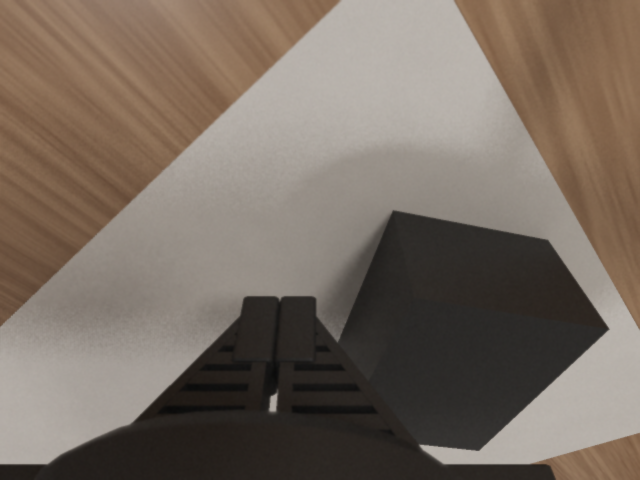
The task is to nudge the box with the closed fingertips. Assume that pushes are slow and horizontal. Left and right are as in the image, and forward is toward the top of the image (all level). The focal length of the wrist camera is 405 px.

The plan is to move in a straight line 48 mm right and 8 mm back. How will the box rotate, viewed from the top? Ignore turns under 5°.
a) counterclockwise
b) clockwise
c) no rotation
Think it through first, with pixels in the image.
The push goes from (281, 314) to (440, 331).
In the image, it goes mostly right.
The center of mass is at (439, 341). Projected to the push's height, it's at (449, 374).
The push's line passes above the center of mass.
Pushing right, above the center of mass, turns it clockwise.
Answer: b

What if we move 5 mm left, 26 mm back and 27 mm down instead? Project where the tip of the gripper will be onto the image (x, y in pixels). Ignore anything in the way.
(276, 302)

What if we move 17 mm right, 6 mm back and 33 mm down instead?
(334, 255)
